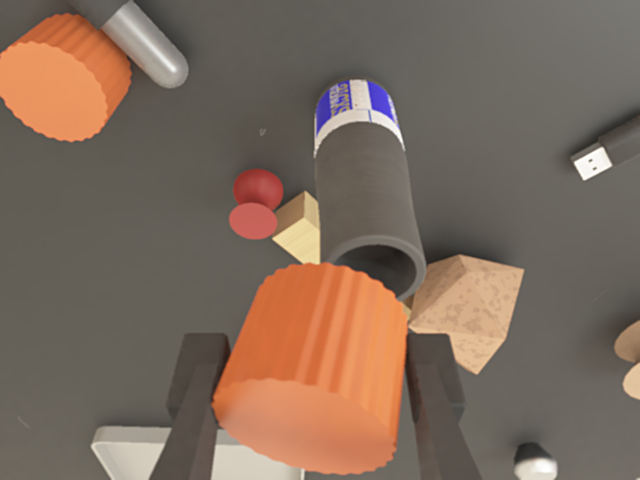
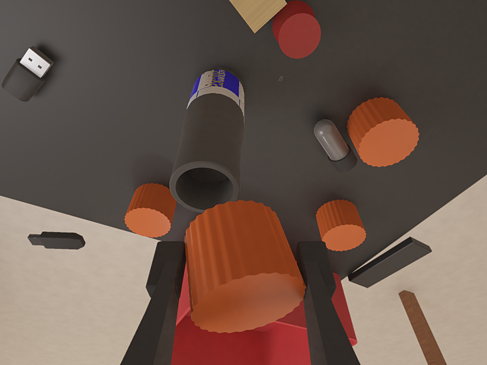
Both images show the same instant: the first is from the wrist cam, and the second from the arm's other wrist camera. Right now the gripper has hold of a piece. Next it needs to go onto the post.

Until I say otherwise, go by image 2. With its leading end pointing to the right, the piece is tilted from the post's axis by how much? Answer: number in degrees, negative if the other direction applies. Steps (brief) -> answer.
Leading end at (233, 234)
20 mm back along its center line: (245, 284)
If it were straight, that would be at (231, 285)
The difference has a component of 13.4 px to the right
At about 3.17 px/mm, that's 13.4 / 3.17 = 4.2 mm
Its tail end leans asin(4.2 / 20) = 12° that way, so its leading end points to the left
Answer: -12
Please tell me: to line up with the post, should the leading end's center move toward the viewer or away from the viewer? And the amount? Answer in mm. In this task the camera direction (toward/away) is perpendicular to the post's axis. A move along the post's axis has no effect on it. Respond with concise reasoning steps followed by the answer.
Image 2: leading end at (233, 234), post at (204, 190)
Image 1: leading end at (330, 317), post at (372, 276)
Let g be the gap along the axis, d the offset away from image 2's camera, and s the offset to the right in image 2
s ≈ 12.2 mm
In image 2 it looks 14.6 mm out along the axis: 0.69 g + 0.72 d - 0.05 s = 14.6
In image 1 it looks 8.4 mm out along the axis: 0.74 g - 0.65 d - 0.18 s = 8.4
Solving: g = 17.8 mm, d = 4.0 mm
Answer: toward, 4.0 mm
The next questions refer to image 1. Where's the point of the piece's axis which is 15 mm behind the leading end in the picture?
(315, 374)
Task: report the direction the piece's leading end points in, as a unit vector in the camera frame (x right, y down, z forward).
[0.21, -0.66, 0.72]
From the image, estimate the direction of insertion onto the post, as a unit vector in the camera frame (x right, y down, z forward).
[0.00, -0.68, 0.73]
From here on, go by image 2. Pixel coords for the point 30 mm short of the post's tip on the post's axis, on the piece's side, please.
(195, 253)
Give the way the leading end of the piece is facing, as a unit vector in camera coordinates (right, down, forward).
[-0.21, -0.65, 0.73]
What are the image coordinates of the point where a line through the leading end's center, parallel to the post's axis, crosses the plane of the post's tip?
(234, 199)
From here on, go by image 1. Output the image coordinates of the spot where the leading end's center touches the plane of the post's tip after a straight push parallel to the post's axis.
(328, 261)
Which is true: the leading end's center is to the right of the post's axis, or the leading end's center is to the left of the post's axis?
left
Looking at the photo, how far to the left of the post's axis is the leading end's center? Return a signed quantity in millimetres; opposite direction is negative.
+11.1
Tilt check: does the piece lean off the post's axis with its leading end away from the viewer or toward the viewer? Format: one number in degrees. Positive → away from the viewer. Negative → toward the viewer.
+1
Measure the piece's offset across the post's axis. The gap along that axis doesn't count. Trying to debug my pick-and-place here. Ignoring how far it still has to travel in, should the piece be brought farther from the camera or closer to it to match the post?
Farther
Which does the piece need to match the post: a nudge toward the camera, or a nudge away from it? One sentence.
It needs a nudge away from the camera.
